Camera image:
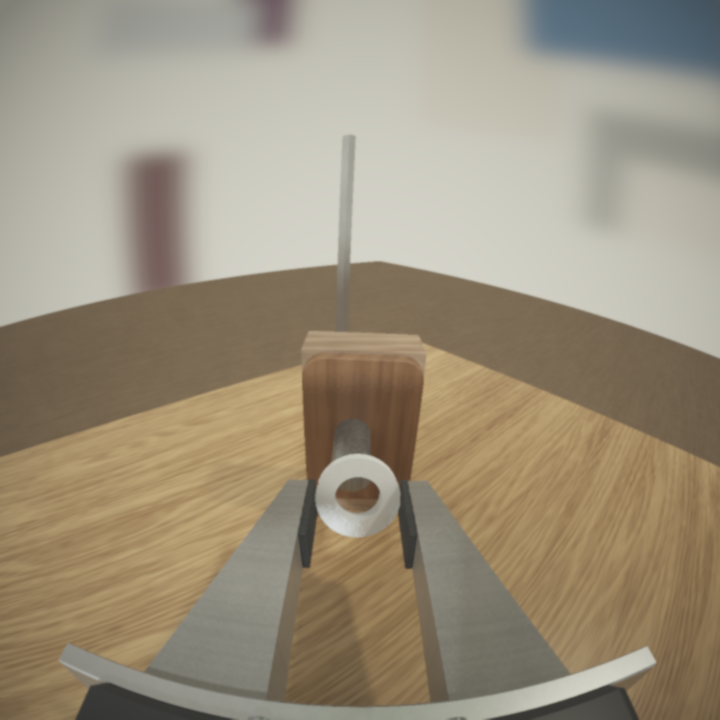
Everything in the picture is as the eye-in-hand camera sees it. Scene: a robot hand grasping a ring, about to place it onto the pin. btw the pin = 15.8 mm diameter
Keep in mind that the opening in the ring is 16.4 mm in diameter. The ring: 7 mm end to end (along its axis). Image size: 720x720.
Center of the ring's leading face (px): (357, 492)
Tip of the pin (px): (350, 476)
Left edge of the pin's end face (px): (330, 475)
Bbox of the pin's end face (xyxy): [330, 460, 371, 491]
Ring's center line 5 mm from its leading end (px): (357, 497)
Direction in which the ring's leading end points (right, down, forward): [-0.05, 0.03, 1.00]
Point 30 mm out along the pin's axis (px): (348, 536)
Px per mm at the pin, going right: 2.6
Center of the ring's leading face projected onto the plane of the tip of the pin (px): (357, 478)
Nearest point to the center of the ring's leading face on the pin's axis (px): (350, 490)

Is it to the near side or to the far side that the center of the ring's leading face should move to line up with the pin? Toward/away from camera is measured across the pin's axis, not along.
Near side

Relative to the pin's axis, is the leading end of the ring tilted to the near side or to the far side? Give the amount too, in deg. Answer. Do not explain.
Far side, 26°

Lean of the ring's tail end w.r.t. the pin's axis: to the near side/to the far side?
Near side
